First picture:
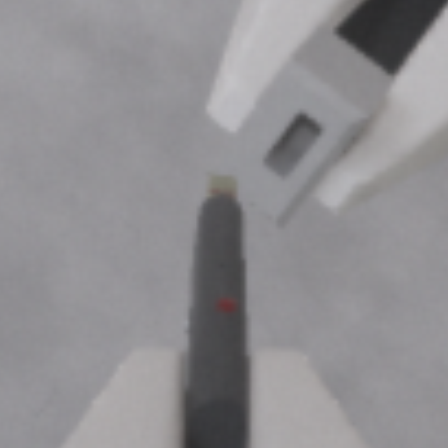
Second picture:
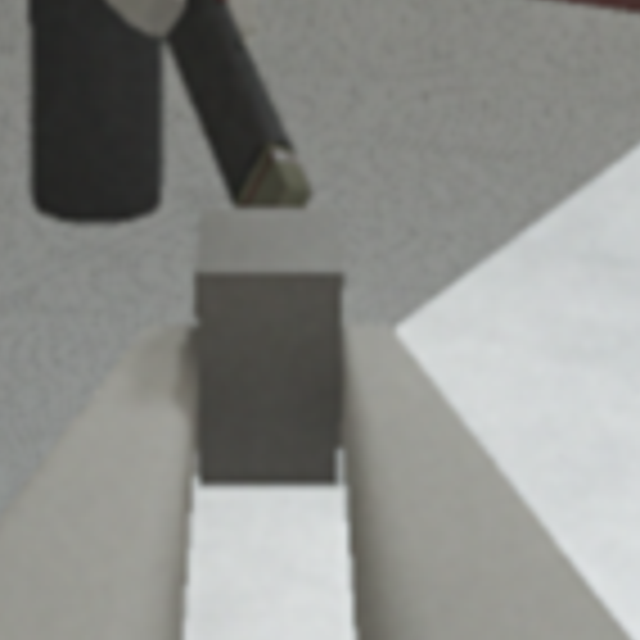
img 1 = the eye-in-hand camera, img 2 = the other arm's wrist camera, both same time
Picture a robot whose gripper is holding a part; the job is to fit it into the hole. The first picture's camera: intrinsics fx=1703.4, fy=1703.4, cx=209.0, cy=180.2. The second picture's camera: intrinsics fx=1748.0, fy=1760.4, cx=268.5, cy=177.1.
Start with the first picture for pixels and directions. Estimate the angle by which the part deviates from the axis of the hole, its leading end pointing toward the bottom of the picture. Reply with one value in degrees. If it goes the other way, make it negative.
3

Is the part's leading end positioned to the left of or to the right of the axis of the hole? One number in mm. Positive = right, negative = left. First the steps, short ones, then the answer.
Leading end at [217, 208], hole at [292, 145]
Gap along the axis ≈ 21.6 mm
Pushed straight in, it lands at [271, 144]
Its miss has a component of 21.0 px left
Scale that way ≈ 7.31 px/mm
Offset = 21.0 / 7.31 = 2.9 mm
Final answer: -2.9

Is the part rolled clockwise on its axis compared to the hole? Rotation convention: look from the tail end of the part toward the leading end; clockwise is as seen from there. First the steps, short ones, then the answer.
Across its leading end, its midline runs from [204, 206] to [230, 210]
Matched to the hole, that would run from [206, 201] to [228, 215]
So it's rolled about 25° counterclockwise
Final answer: no

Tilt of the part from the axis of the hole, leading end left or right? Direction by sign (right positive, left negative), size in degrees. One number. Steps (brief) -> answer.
Leading end at [217, 208]
50 mm back along its center line: [216, 402]
If it were straight, that would be at [45, 413]
The difference has a component of 163.1 px right
At about 9.97 px/mm, that's 163.1 / 9.97 = 16.4 mm
Its tail end leans asin(16.4 / 50) = 19° that way, so its leading end points left
Final answer: -19

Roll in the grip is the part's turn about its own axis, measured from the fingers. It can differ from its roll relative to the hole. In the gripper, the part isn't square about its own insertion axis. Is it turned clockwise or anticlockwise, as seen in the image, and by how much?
clockwise, 8°
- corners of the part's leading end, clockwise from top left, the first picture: [210, 174], [236, 177], [225, 242], [199, 239]
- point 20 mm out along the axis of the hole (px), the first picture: [244, 205]
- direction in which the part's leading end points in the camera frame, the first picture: [0.01, -0.35, 0.94]
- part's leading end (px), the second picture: [282, 222]
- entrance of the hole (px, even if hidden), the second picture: [260, 292]
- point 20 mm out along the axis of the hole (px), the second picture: [261, 213]
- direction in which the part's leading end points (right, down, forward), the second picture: [0.24, 0.55, -0.80]
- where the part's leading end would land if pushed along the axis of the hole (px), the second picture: [284, 309]

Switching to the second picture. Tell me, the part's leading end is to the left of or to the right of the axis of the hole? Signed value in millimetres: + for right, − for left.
2.3

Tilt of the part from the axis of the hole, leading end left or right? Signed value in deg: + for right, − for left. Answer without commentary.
14

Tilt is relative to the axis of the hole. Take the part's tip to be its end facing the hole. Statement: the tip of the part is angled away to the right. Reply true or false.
true
